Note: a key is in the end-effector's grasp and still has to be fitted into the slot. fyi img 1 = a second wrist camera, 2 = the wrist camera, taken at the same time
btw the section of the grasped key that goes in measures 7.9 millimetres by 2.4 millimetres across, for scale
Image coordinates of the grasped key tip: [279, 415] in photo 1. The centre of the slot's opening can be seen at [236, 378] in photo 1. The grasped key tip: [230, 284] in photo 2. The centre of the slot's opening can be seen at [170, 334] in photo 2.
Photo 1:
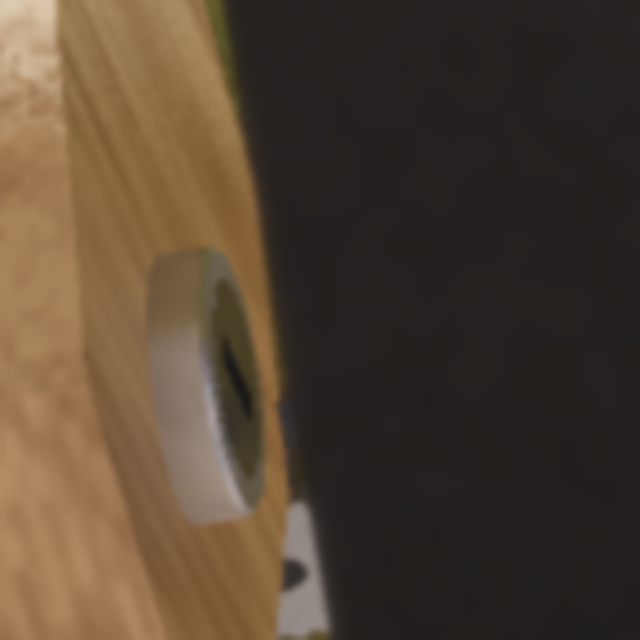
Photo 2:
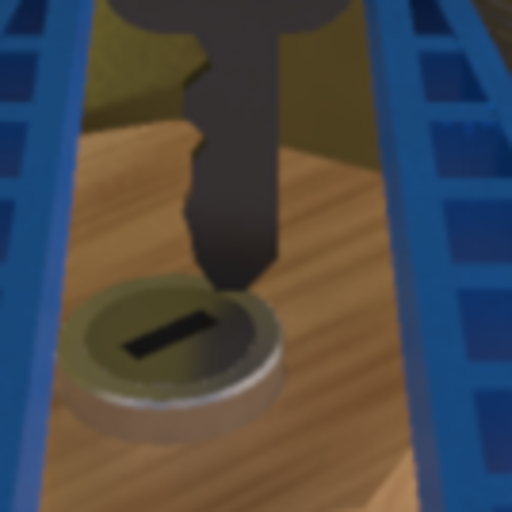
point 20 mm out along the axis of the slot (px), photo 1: [522, 327]
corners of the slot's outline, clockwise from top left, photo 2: [118, 346], [201, 308], [221, 323], [137, 361]
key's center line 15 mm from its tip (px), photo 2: [229, 121]
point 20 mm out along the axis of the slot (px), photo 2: [158, 120]
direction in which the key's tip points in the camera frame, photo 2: [0.00, 0.95, 0.32]
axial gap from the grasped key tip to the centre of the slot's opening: 1.5 mm
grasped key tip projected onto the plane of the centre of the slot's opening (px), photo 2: [230, 300]
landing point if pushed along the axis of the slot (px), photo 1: [258, 418]
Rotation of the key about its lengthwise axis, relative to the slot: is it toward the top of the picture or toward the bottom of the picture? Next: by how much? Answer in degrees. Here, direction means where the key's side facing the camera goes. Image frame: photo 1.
37° up
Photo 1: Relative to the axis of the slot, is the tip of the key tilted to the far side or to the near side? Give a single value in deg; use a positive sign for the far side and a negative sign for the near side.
-4
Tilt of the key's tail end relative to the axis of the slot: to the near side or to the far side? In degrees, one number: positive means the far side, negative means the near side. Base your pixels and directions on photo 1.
4
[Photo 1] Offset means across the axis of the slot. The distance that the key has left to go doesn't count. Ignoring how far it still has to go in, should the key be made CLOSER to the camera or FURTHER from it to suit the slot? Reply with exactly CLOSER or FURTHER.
CLOSER
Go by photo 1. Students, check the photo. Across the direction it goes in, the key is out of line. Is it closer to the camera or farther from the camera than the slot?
Farther
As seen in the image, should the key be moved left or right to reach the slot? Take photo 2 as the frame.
Left
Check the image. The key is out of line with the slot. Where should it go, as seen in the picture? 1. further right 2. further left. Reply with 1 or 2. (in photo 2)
2
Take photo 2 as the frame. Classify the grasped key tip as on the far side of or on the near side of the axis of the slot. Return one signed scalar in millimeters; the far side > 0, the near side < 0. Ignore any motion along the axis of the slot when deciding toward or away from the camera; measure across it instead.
4.5
